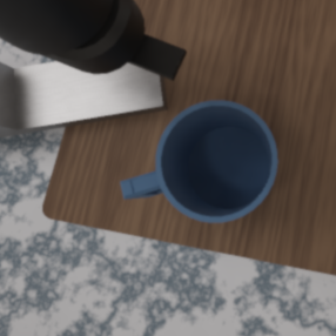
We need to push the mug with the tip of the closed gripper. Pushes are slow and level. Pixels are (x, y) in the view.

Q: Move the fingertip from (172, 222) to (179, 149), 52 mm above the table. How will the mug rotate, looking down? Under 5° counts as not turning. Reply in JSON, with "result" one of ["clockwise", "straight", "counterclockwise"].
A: {"result": "clockwise"}
